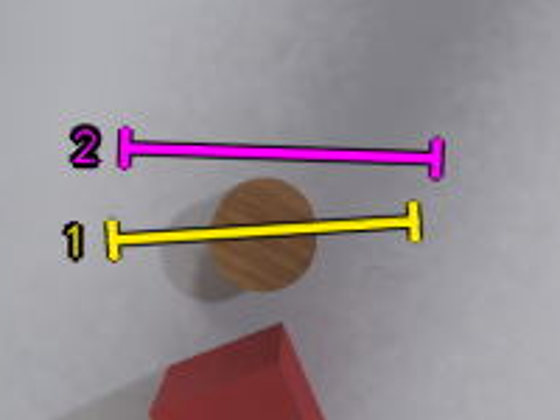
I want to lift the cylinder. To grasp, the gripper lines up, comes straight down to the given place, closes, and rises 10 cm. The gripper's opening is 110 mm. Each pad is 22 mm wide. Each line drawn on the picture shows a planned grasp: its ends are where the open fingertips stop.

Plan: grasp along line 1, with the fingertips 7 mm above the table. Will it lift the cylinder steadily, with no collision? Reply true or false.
true
